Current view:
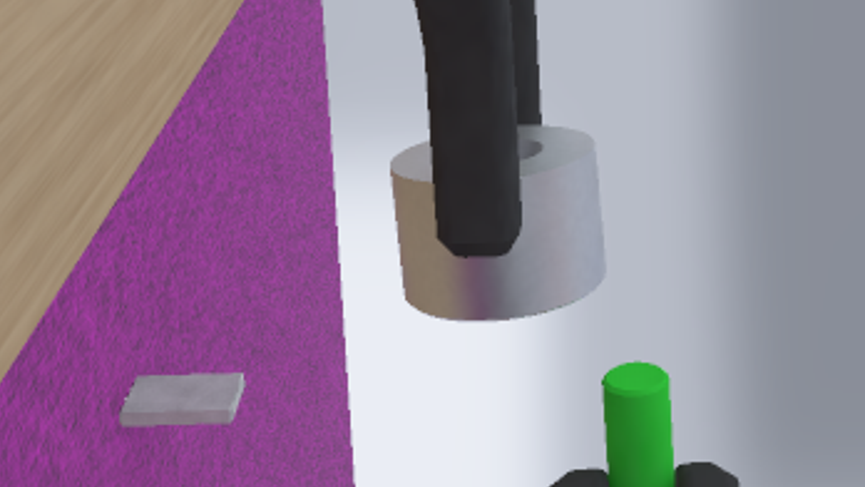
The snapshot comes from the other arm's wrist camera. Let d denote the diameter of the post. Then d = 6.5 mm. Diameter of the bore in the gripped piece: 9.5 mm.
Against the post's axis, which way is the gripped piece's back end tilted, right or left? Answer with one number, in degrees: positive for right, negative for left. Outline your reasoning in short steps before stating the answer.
Leading end at x=506, y=282
10 mm back along its center line: x=495, y=179
If it were straight, that would be at x=498, y=180
The difference has a component of 2.7 px left
At about 10.75 px/mm, that's 2.7 / 10.75 = 0.3 mm
Its back end leans asin(0.3 / 10) = 2° that way, so its leading end points right
So: -2

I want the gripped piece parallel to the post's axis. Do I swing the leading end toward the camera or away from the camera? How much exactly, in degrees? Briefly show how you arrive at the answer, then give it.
Leading end at x=506, y=282
10 mm back along its center line: x=495, y=179
If it were straight, that would be at x=498, y=180
The difference has a component of 1.2 px away from the camera
At about 3.4 px/mm, that's 1.2 / 3.4 = 0.4 mm
Its back end leans asin(0.4 / 10) = 2° that way, so its leading end points toward the camera
So: Away, 2°
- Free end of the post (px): x=635, y=375
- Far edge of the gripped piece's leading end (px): x=508, y=248
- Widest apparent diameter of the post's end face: 67 px
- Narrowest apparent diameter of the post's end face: 32 px
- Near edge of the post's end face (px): x=638, y=392
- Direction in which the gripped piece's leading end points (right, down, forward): [0.08, 0.99, 0.12]
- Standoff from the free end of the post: 10.5 mm
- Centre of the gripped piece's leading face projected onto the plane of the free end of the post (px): x=513, y=385
